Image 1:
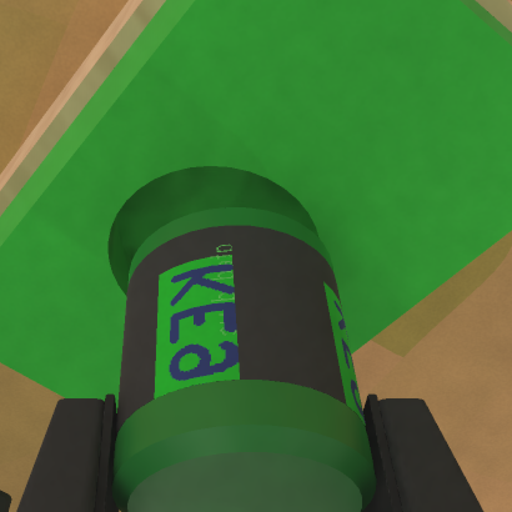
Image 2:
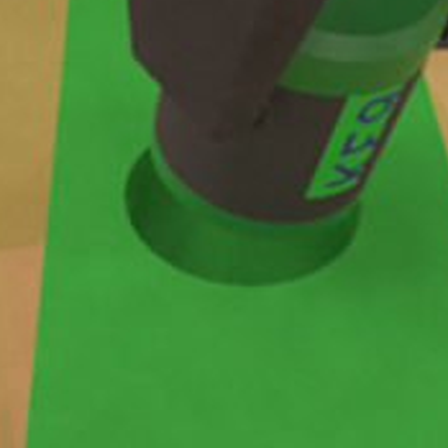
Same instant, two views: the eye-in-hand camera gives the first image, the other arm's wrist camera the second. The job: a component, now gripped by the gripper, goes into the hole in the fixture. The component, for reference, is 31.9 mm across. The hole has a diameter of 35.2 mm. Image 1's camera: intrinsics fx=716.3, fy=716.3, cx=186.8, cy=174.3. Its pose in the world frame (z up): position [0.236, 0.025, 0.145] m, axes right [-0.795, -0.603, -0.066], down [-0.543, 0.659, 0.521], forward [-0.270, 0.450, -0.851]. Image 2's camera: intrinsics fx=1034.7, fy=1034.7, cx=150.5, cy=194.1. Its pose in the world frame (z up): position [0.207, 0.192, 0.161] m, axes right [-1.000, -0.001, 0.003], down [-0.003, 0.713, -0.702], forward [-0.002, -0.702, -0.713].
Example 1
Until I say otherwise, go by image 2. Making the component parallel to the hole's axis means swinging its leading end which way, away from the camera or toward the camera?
Toward
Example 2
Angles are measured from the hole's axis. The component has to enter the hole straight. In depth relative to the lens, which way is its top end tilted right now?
Toward the lens
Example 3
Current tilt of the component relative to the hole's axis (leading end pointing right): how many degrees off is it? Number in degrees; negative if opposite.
-9
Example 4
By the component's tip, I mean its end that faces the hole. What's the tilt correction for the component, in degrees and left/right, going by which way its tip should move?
9° right
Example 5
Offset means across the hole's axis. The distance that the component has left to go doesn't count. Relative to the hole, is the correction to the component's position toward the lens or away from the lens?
Toward the lens
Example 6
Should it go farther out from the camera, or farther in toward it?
Farther in toward the camera, 3 mm.
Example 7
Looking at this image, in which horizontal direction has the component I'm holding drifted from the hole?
To the right.
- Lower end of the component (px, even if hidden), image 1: (230, 271)
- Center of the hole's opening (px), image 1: (213, 257)
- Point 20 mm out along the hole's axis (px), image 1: (208, 344)
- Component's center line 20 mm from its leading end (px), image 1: (236, 381)
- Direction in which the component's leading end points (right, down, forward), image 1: [0.00, -0.66, 0.75]
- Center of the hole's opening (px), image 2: (242, 194)
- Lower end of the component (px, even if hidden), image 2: (254, 160)
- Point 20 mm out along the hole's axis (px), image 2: (252, 90)
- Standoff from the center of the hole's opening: 5 mm
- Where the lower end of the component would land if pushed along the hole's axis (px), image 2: (252, 183)
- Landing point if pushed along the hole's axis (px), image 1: (230, 253)
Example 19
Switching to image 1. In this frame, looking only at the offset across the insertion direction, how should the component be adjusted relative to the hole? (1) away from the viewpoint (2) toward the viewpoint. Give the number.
1
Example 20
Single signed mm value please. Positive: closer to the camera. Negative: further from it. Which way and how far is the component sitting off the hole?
1
